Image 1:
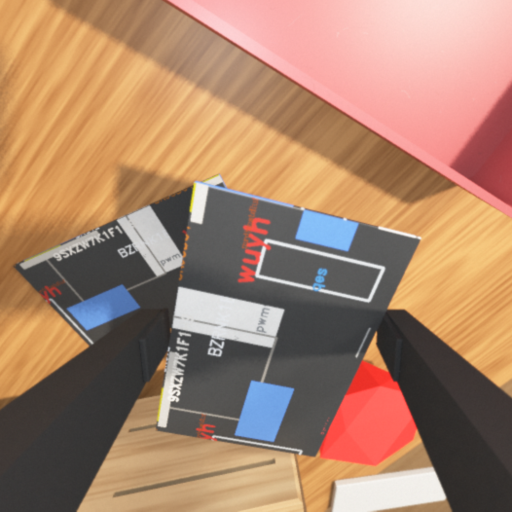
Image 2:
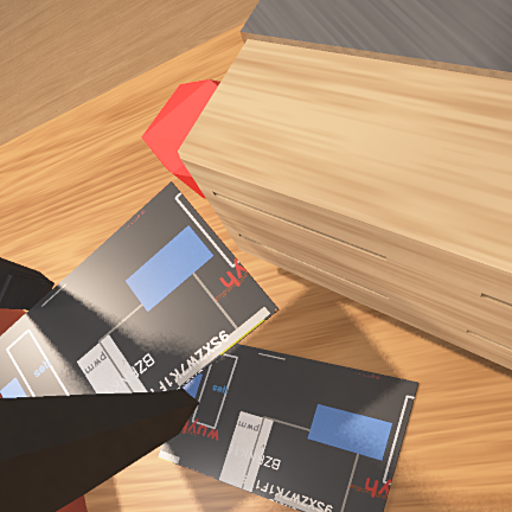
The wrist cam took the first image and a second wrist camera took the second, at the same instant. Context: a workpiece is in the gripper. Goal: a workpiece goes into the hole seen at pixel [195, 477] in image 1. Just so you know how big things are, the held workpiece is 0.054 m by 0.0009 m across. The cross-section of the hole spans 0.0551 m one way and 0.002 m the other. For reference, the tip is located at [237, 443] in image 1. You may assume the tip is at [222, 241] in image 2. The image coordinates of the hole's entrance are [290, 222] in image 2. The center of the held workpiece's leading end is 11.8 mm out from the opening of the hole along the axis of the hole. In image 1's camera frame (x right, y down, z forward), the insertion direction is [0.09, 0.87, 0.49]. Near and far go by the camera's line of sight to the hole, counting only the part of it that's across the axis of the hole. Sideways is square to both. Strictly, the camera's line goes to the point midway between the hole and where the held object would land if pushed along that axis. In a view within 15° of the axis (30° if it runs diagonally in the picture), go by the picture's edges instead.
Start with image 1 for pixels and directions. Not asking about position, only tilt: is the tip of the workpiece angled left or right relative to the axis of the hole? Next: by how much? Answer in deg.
19 degrees left

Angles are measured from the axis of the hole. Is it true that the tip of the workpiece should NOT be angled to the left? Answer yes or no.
yes

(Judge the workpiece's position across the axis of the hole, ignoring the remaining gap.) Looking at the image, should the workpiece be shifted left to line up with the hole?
Yes

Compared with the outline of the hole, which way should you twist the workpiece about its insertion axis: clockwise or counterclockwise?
Twist it counterclockwise.

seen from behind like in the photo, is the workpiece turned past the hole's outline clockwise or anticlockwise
clockwise

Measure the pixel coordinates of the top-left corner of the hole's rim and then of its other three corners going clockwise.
[114, 491], [273, 458], [274, 463], [113, 497]

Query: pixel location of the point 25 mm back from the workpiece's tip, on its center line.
[254, 392]

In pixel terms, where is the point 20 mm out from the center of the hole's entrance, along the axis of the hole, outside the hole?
[182, 441]

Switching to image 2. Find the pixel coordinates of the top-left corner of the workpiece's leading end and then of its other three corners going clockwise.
[173, 183], [275, 305], [276, 305], [175, 185]

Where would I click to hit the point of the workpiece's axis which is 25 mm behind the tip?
[157, 297]

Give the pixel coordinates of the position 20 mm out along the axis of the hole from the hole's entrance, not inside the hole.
[250, 285]

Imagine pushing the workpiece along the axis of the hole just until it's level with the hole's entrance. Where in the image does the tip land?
[244, 206]

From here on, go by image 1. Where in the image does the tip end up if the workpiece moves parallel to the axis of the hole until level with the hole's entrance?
[243, 464]

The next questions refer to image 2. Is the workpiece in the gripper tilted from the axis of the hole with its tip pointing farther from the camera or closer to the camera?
closer

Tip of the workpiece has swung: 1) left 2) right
2

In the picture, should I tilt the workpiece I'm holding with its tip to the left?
Yes
